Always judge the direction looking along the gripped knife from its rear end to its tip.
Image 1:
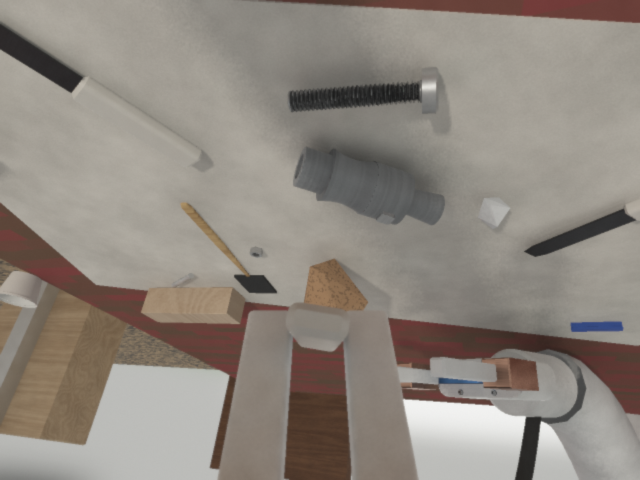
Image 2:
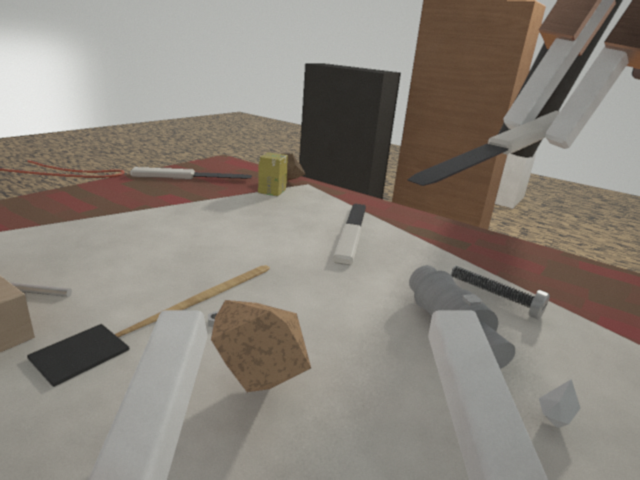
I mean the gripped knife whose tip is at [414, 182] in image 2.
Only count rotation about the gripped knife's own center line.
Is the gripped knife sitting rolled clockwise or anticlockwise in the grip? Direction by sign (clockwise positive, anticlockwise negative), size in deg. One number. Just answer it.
9.2
